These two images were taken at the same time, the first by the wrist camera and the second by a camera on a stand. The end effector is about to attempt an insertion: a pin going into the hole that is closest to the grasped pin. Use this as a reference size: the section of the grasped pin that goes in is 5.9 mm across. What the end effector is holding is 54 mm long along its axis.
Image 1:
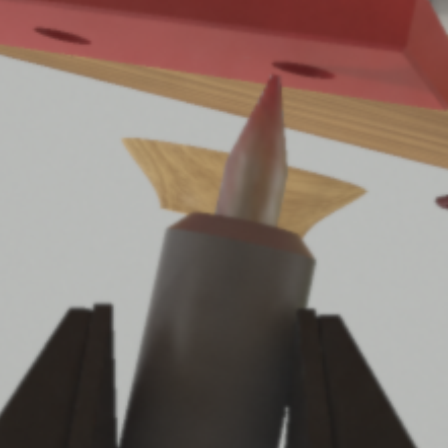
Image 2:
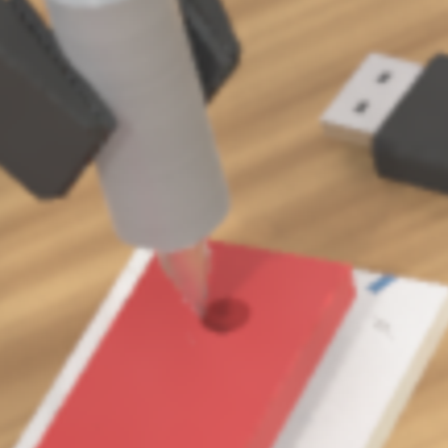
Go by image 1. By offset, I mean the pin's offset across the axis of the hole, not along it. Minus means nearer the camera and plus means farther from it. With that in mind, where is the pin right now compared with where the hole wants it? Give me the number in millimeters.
-1 mm

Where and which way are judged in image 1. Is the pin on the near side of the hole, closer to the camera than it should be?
Yes

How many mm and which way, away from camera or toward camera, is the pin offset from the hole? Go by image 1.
1 mm toward the camera.

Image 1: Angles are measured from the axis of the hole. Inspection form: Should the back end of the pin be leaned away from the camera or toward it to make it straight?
The back end should be leaned 3° away from the camera.

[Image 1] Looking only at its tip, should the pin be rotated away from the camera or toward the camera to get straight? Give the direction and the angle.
Toward the camera, 3°

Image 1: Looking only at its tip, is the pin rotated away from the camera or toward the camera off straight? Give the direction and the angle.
Away from the camera, 3°

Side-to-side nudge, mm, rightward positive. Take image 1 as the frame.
2 mm

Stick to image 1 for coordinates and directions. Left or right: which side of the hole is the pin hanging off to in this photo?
left

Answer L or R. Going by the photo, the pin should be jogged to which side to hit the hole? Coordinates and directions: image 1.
R
